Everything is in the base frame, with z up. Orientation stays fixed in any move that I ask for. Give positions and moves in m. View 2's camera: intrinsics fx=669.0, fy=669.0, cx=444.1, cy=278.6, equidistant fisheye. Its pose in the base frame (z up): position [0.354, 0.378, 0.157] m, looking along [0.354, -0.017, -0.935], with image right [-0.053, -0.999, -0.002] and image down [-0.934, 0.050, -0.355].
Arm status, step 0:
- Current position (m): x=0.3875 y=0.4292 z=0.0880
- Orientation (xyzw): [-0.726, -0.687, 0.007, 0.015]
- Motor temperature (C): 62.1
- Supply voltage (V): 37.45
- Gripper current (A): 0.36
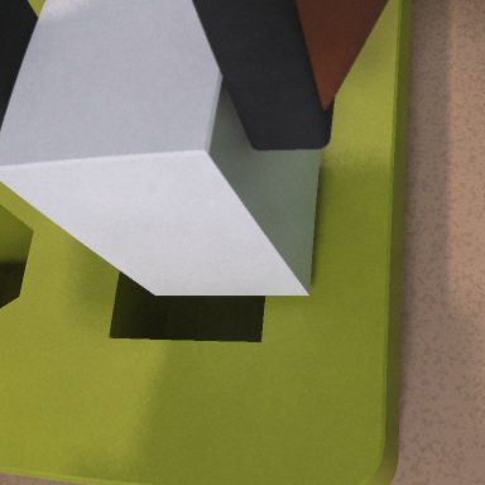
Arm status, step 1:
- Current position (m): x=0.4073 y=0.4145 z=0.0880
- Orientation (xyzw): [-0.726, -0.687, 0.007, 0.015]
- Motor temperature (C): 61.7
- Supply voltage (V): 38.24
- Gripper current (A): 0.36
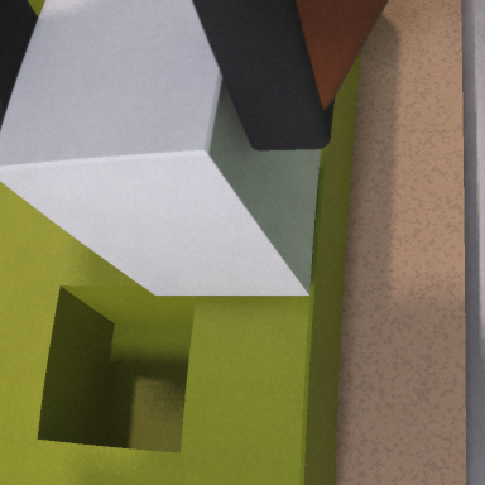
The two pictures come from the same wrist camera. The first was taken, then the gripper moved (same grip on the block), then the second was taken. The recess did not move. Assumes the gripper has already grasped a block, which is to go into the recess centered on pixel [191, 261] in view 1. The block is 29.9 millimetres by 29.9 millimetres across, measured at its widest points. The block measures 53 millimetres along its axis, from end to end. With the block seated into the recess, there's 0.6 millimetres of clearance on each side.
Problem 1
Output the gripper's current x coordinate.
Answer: 0.4073
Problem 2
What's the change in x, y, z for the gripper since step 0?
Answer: x=0.0198 y=-0.0147 z=0.0000
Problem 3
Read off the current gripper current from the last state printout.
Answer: 0.36 A
